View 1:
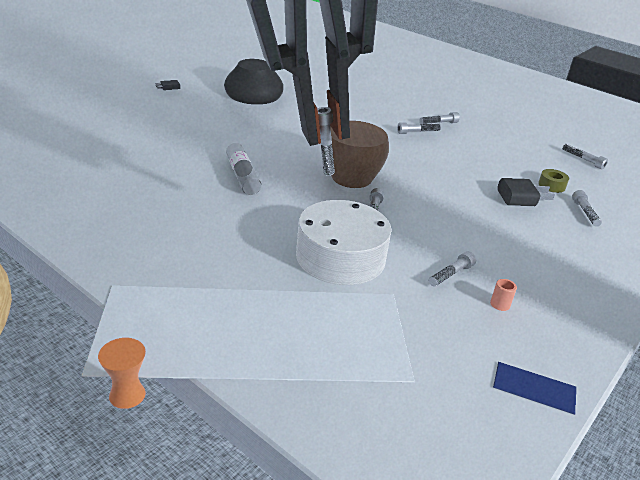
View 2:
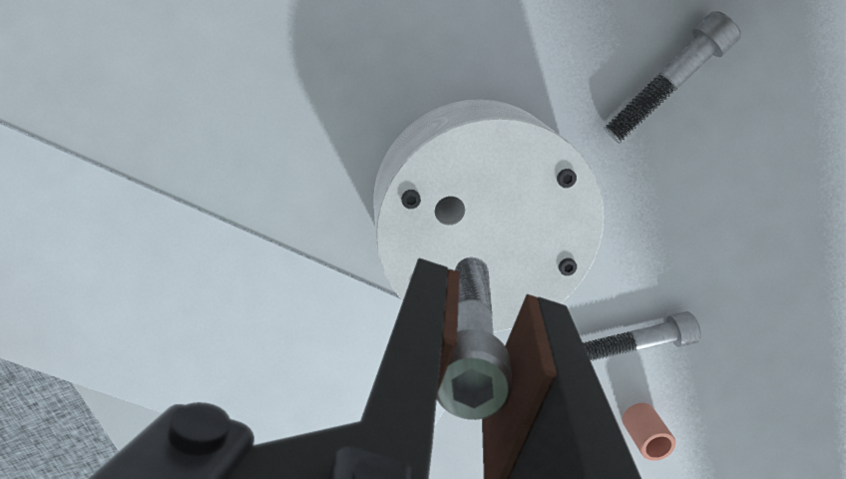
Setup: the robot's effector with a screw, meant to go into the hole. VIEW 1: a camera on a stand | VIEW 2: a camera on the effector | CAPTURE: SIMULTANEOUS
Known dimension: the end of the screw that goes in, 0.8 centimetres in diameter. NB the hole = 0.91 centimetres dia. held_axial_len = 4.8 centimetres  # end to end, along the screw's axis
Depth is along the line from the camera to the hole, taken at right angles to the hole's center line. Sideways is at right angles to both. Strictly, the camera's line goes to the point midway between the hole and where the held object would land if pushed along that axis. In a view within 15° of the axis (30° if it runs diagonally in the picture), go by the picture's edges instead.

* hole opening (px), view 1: (325, 222)
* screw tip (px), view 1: (329, 172)
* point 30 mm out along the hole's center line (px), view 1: (329, 187)
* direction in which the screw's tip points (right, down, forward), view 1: [0.09, 0.80, 0.60]
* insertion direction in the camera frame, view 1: [-0.09, 0.82, 0.57]
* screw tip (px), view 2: (471, 272)
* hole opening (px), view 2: (449, 210)
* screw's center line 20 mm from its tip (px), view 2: (471, 310)
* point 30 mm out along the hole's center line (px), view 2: (467, 251)
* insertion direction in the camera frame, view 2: [-0.10, -0.38, 0.92]
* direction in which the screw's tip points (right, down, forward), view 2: [0.07, -0.32, 0.94]
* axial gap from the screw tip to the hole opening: 42 mm
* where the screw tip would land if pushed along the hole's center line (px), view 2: (446, 209)
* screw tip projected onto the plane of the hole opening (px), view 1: (323, 222)
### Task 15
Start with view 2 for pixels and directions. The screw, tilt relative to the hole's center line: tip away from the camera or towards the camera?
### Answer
away
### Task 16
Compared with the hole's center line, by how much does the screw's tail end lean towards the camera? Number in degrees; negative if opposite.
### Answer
7
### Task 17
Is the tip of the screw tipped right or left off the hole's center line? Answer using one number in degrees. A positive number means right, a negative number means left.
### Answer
8
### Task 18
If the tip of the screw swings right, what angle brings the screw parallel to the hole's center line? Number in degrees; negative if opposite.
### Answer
-8
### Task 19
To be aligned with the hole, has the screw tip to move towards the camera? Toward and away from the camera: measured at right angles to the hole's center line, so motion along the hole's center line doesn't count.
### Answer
no
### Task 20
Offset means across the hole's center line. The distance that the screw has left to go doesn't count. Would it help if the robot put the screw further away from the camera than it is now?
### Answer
Yes
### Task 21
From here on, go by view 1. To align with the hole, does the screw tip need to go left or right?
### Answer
right
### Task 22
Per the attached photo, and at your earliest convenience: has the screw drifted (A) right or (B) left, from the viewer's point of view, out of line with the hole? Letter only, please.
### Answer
B
